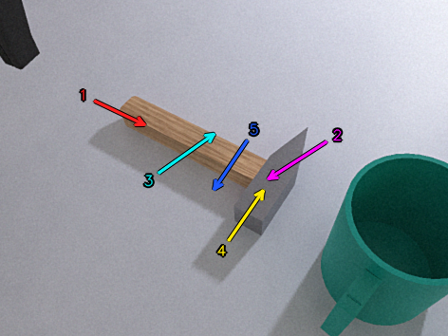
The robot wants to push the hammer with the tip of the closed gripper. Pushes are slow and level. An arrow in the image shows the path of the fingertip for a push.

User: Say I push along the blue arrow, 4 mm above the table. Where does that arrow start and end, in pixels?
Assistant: From (246, 140) to (214, 188)

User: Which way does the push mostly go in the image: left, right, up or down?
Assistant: down

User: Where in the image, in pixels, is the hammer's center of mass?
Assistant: (265, 180)

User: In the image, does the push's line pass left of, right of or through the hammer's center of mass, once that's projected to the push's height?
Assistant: Left of it

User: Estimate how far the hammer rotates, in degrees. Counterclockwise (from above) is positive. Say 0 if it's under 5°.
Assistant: 51
